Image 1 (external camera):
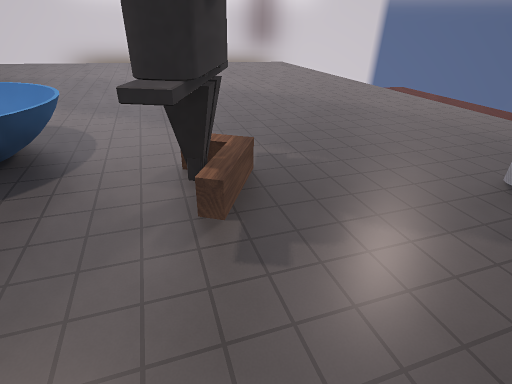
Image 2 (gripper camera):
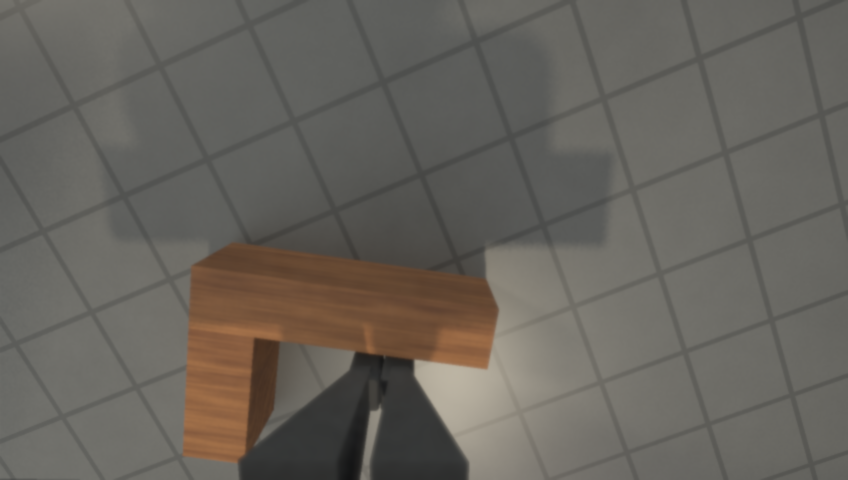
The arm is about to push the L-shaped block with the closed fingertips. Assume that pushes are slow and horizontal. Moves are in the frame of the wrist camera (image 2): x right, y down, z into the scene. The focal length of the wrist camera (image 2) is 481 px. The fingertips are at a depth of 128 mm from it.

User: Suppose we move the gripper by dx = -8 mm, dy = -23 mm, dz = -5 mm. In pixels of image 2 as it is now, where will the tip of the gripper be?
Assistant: [352, 281]

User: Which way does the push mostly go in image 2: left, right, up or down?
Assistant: up

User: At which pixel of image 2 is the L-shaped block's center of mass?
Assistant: [312, 325]

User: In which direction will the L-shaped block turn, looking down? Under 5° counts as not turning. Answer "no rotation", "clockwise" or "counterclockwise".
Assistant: counterclockwise
